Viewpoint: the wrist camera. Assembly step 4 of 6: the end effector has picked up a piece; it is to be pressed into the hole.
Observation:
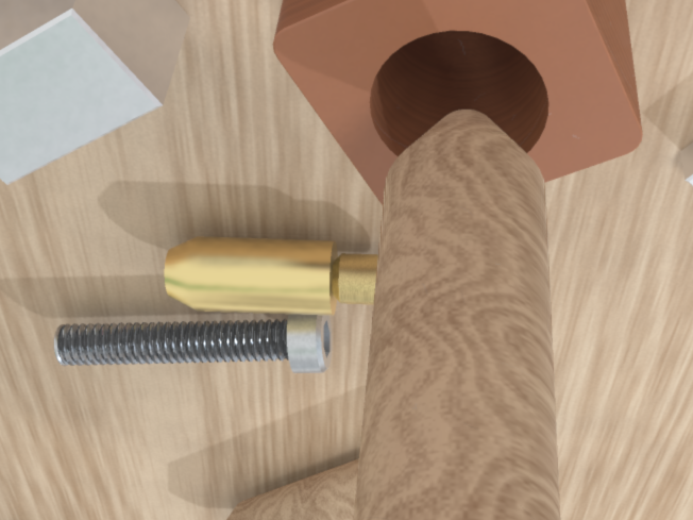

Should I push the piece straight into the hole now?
Yes. It's lined up and straight, so guide it straight in.

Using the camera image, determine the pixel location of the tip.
(466, 133)

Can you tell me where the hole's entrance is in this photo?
(459, 109)

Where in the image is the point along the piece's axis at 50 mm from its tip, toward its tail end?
(460, 381)

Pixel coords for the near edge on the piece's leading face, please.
(467, 109)

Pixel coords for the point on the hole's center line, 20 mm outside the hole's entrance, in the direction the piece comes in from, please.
(456, 193)

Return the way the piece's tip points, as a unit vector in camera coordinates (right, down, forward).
[0.01, -0.79, 0.62]

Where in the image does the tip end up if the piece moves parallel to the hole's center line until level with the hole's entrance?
(466, 116)

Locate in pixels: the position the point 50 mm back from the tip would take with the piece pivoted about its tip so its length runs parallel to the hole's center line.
(459, 381)
